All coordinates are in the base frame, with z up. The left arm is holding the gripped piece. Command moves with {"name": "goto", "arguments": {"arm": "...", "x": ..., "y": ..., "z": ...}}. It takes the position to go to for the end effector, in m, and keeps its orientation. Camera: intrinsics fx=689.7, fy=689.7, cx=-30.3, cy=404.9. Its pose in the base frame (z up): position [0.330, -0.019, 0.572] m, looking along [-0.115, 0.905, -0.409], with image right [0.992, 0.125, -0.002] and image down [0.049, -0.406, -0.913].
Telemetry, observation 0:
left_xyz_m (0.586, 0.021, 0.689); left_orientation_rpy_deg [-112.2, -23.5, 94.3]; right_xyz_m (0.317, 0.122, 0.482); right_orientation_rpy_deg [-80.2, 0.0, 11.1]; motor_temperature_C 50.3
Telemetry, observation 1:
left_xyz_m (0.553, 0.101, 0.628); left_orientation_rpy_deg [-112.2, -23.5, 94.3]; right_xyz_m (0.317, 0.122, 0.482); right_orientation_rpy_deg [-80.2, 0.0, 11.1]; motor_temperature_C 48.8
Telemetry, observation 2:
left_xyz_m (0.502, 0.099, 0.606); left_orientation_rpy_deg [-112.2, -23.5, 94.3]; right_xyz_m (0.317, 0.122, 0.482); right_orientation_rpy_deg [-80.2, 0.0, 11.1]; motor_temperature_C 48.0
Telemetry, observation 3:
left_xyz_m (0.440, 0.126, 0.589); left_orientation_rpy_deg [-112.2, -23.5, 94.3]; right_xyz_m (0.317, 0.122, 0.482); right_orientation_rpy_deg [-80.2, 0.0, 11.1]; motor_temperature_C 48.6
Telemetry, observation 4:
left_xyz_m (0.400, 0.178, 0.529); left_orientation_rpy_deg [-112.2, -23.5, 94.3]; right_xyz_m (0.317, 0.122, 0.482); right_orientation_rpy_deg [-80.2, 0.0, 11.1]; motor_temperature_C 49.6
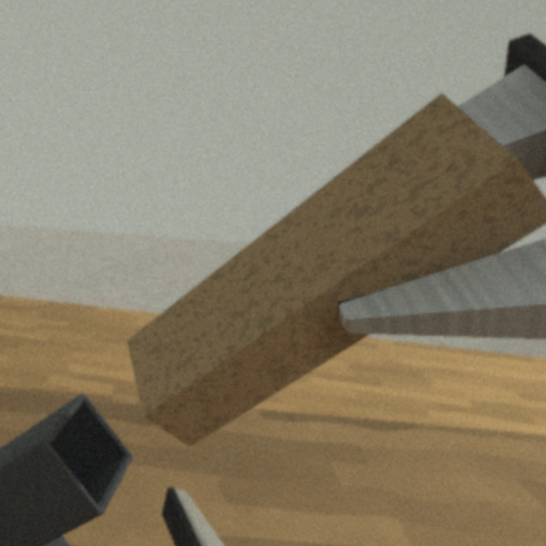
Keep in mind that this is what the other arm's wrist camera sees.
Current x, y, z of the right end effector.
(0.317, 0.122, 0.482)

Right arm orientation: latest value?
[-80.2, 0.0, 11.1]
